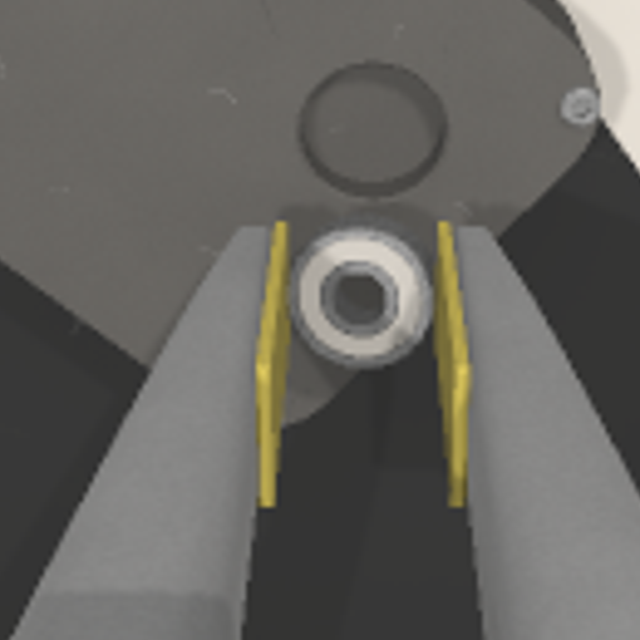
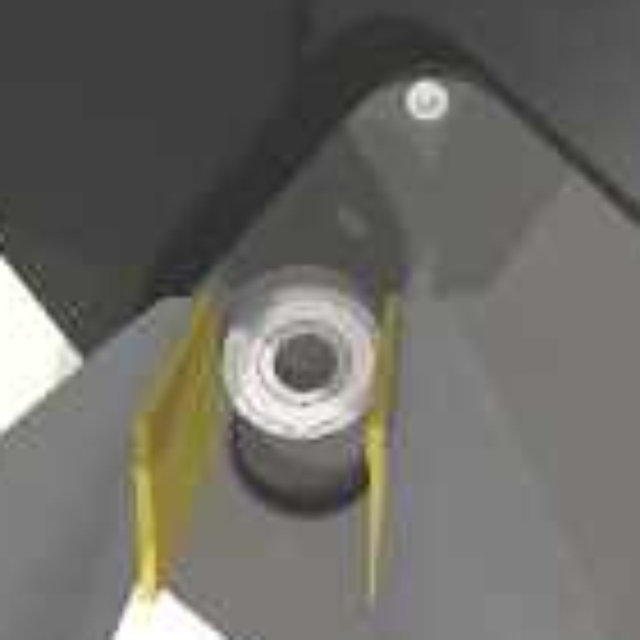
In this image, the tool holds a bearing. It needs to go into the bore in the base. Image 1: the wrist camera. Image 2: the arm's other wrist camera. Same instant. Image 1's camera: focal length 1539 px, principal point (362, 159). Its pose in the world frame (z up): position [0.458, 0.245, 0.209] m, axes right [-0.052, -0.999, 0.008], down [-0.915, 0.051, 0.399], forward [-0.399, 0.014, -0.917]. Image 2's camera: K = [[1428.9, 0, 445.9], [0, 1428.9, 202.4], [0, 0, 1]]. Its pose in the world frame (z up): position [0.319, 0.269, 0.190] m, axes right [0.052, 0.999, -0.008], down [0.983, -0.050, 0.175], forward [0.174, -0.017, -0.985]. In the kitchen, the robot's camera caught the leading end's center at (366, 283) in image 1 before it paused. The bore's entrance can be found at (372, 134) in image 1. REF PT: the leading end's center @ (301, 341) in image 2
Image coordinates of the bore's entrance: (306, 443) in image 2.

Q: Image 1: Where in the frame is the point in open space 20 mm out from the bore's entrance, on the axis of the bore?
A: (375, 198)

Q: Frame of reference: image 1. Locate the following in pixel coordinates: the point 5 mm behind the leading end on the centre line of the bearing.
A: (360, 296)

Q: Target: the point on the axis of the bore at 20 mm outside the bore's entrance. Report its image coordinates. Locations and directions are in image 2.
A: (287, 504)

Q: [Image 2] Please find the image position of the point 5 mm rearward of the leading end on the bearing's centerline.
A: (304, 359)

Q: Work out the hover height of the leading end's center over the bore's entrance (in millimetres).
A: 11.2 mm

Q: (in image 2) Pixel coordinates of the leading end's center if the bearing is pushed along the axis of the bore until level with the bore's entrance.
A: (311, 316)

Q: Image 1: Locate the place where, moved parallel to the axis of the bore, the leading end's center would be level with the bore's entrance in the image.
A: (365, 244)

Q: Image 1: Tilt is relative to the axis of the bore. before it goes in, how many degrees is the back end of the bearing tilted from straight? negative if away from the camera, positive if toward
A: +9°

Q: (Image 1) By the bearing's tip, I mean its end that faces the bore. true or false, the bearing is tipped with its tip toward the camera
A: false

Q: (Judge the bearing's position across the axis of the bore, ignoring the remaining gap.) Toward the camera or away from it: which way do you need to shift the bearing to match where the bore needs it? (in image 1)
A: Toward

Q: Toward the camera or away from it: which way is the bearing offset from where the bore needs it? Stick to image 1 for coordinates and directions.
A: Away

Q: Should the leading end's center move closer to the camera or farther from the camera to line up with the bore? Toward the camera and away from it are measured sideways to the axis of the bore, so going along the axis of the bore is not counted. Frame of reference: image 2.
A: farther

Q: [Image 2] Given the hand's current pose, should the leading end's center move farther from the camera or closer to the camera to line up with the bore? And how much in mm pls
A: farther, 15.7 mm
